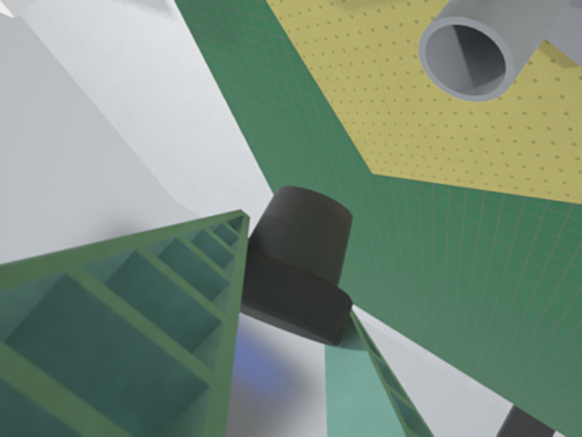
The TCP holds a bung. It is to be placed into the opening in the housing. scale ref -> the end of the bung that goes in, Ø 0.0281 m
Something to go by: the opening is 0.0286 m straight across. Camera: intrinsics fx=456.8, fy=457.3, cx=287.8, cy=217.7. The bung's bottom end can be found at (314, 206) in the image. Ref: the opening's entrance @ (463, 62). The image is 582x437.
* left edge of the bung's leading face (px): (276, 190)
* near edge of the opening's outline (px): (486, 34)
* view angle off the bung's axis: 71 deg
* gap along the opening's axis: 74 mm
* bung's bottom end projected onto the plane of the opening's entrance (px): (443, 44)
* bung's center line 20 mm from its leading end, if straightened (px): (271, 259)
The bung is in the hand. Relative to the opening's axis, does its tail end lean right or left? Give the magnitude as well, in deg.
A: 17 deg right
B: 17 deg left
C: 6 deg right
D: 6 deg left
A
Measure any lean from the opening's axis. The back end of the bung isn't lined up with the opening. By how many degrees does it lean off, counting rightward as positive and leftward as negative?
+17°
